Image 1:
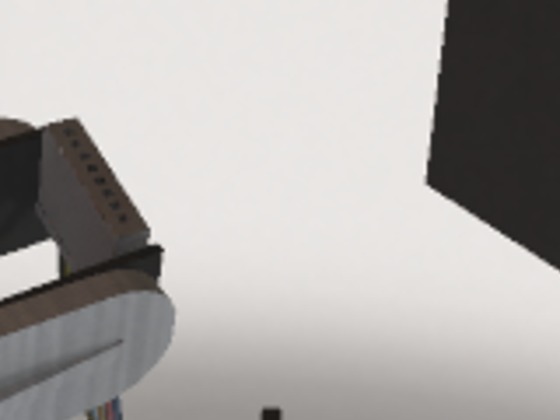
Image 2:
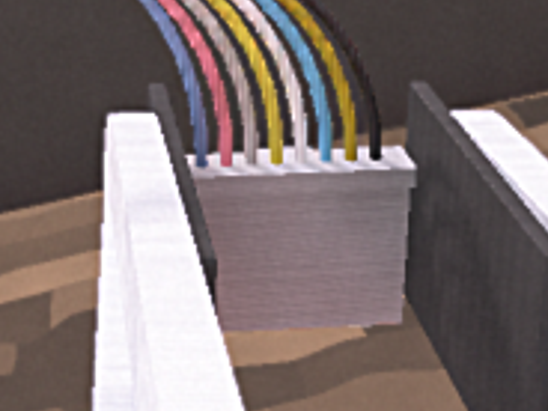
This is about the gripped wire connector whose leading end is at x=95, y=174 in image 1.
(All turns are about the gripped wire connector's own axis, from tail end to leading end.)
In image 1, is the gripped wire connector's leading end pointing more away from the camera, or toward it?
toward

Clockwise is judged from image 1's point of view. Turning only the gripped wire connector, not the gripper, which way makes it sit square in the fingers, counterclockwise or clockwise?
counterclockwise
